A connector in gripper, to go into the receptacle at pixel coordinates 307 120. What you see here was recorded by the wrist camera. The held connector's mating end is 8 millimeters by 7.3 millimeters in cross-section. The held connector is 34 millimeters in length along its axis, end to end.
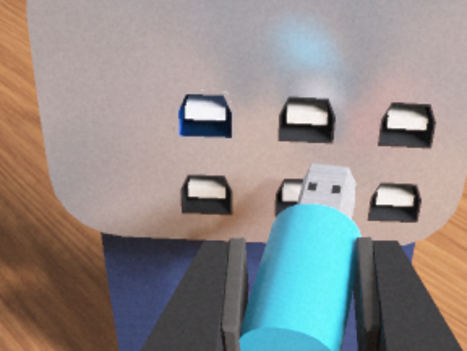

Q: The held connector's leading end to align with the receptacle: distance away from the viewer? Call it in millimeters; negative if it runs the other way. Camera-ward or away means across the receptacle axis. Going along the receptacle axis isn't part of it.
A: -6.0
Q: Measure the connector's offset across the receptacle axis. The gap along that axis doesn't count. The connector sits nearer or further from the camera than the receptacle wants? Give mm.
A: Further, 6.0 mm.
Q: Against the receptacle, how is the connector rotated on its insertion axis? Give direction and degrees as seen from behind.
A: Anticlockwise 3°
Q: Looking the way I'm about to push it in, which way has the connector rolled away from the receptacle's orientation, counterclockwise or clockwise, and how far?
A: Counterclockwise, 3°.
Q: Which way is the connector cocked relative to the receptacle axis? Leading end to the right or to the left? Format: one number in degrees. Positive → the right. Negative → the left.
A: 11
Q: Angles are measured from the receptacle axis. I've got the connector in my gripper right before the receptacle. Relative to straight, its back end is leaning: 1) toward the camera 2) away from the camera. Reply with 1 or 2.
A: 2
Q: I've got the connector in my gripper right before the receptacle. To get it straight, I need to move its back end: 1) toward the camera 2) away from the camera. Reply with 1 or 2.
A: 1
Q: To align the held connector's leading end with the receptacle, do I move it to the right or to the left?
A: Left
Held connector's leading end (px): (330, 182)
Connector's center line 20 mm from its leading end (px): (307, 276)
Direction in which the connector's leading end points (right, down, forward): [0.17, -0.65, 0.74]
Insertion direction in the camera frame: [-0.02, -0.60, 0.80]
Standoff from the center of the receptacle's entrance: 8.9 mm
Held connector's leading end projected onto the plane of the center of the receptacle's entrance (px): (328, 151)
